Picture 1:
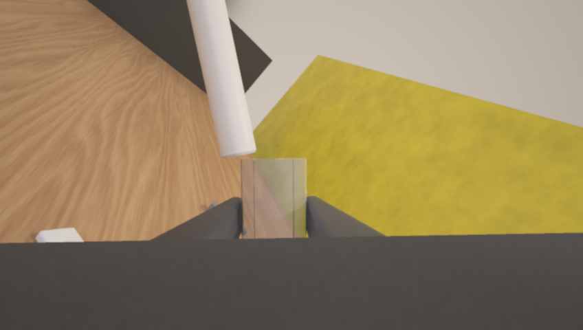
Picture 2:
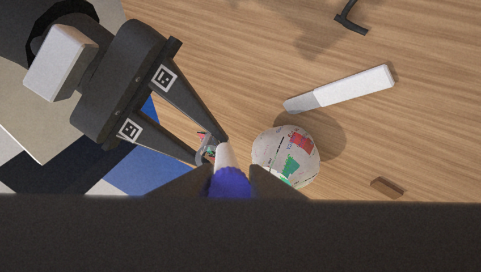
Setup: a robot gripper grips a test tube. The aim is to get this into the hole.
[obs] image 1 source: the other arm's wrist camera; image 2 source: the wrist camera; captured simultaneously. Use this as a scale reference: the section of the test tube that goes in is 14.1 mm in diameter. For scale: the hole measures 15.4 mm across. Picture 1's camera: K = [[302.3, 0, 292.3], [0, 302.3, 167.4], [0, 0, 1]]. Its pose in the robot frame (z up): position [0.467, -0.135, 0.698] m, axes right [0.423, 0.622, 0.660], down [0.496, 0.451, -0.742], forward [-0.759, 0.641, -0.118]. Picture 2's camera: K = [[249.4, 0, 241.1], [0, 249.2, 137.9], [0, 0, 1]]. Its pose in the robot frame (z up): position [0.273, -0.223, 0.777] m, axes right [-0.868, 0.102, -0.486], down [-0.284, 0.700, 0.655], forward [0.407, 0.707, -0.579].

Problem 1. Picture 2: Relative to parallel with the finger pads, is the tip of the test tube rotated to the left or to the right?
Left
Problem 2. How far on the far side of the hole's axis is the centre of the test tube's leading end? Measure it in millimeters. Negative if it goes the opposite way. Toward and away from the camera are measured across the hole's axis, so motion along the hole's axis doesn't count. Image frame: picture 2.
-10.9
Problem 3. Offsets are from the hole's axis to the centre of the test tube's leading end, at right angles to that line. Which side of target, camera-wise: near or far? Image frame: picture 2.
Near.
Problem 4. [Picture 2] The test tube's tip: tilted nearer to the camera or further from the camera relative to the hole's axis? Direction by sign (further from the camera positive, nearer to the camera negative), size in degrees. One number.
10.9
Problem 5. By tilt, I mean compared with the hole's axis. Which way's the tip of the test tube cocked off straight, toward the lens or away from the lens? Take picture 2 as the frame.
Away
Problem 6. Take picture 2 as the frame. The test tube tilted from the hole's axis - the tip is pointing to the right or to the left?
Left
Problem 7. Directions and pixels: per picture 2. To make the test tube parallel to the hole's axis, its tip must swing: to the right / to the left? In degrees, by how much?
Right, 2.2°
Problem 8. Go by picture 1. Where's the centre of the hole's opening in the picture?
(273, 158)
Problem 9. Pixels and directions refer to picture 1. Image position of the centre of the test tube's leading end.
(239, 155)
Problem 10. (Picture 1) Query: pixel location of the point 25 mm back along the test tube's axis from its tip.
(225, 92)
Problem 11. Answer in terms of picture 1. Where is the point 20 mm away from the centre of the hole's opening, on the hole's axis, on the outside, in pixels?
(272, 106)
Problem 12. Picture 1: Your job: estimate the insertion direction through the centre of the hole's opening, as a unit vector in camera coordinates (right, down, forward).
[0.01, 1.00, 0.04]
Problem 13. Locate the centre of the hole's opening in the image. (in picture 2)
(210, 159)
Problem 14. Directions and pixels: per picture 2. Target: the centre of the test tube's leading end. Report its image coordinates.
(224, 150)
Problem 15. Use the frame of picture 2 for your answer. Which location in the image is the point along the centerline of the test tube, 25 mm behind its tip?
(225, 156)
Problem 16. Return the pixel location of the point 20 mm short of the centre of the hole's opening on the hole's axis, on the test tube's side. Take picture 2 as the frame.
(206, 168)
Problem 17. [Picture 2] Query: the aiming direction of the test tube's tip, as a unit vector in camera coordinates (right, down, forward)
[-0.09, -0.11, 0.99]
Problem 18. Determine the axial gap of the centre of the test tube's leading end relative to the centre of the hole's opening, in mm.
1.4 mm
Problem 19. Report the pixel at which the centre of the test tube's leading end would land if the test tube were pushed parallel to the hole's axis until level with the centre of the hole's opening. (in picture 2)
(224, 150)
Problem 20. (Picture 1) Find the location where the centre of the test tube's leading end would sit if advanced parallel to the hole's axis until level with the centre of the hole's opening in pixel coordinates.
(239, 159)
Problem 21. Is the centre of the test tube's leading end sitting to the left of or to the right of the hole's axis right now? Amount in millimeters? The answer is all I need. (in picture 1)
Left, 13.2 mm
